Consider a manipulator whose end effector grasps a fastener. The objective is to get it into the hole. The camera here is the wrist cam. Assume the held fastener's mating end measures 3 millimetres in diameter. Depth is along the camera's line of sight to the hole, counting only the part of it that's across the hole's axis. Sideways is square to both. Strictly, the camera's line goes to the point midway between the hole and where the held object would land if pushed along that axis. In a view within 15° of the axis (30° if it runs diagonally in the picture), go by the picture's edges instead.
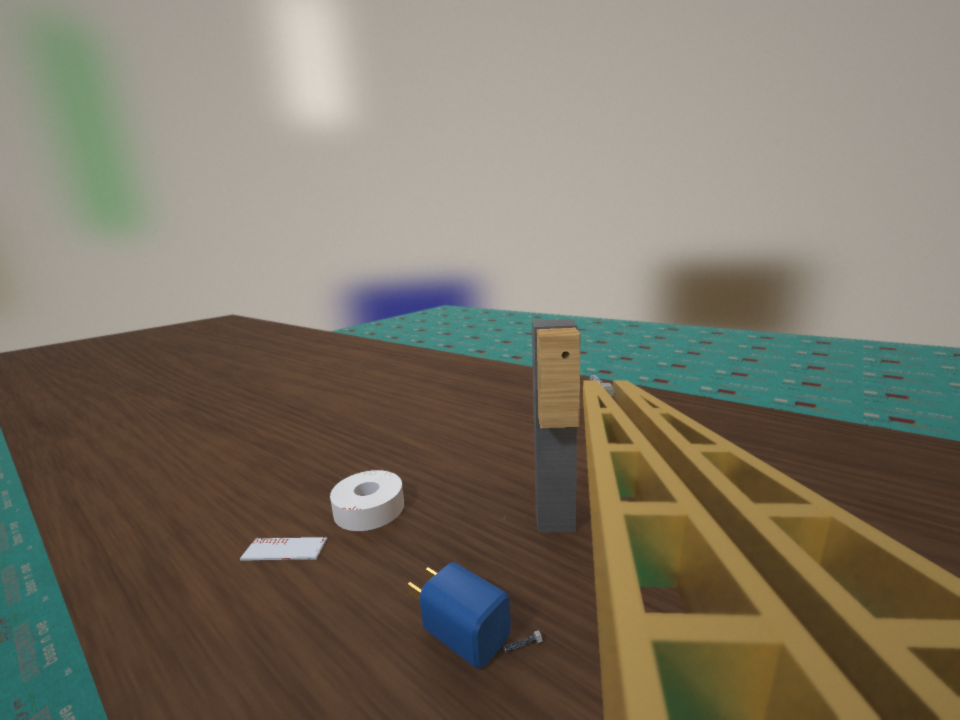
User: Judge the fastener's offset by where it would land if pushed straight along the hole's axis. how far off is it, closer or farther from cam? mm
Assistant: closer, 11.3 mm
